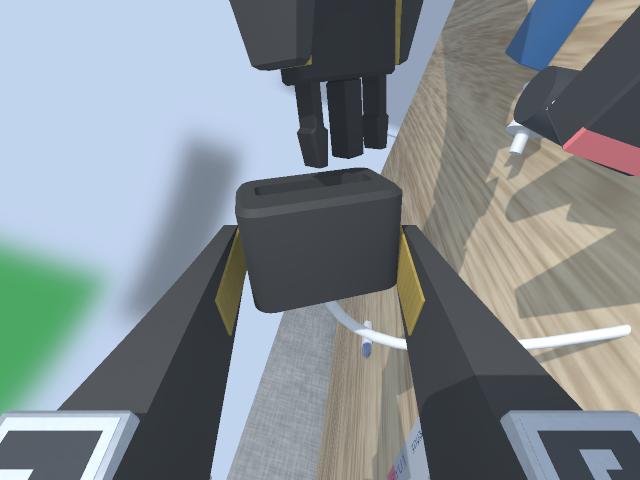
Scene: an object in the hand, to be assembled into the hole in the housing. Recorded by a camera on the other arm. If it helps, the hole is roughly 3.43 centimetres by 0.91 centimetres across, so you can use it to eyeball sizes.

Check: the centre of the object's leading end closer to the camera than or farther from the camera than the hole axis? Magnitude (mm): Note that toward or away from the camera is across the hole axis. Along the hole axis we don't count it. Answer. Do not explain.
11.3 mm farther
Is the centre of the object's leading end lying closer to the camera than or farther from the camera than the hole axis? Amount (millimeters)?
11.3 mm farther
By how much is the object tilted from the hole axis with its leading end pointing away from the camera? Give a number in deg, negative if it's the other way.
0
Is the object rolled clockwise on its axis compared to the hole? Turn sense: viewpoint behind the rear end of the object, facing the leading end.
No
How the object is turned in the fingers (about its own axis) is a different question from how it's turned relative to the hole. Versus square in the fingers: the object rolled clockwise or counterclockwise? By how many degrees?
7° clockwise
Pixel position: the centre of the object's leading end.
[347, 156]
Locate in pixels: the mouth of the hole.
[313, 183]
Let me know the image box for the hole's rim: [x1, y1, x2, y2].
[254, 172, 374, 196]
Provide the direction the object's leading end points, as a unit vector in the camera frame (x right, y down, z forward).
[0.11, 0.88, 0.46]
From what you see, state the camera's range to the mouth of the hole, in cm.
8.9 cm
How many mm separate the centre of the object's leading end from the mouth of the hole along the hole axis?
5.0 mm
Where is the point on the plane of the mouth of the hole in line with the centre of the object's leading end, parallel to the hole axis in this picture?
[348, 171]
